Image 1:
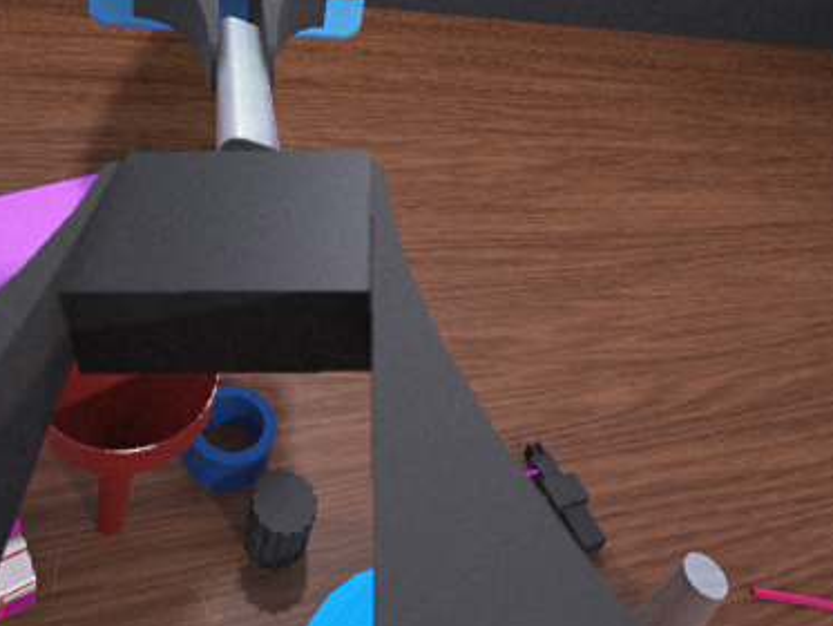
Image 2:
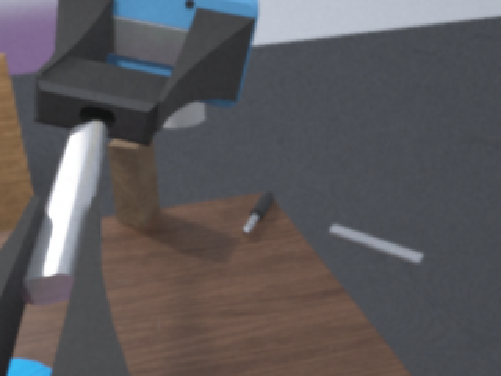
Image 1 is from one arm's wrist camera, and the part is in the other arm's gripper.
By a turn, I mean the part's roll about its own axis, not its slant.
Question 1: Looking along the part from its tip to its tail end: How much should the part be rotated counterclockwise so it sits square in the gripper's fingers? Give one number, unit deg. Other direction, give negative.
19
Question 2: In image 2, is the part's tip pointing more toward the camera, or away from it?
Away
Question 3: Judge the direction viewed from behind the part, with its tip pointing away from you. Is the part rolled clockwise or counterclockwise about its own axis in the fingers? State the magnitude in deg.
19 degrees counterclockwise
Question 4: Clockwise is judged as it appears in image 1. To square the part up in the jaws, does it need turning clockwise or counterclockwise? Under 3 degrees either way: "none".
Counterclockwise
